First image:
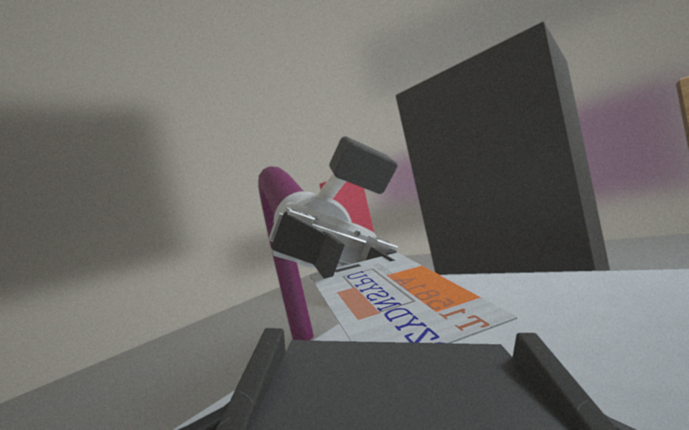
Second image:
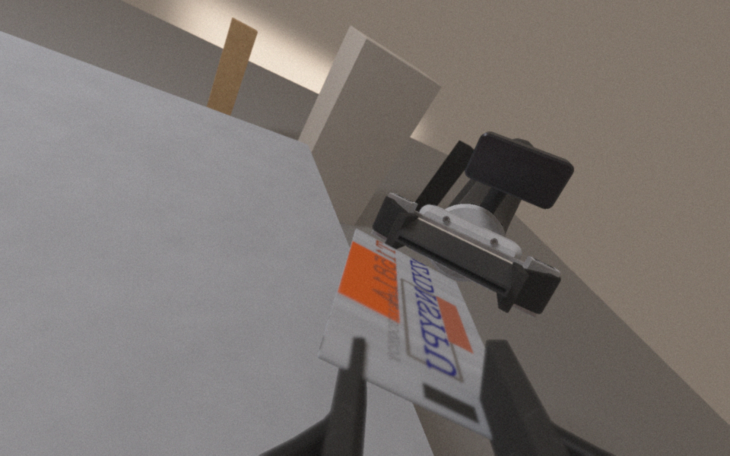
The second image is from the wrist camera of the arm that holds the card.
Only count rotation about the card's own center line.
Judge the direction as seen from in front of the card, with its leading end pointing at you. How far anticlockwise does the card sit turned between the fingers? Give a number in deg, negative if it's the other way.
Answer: +29

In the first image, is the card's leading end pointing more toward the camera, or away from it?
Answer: Toward
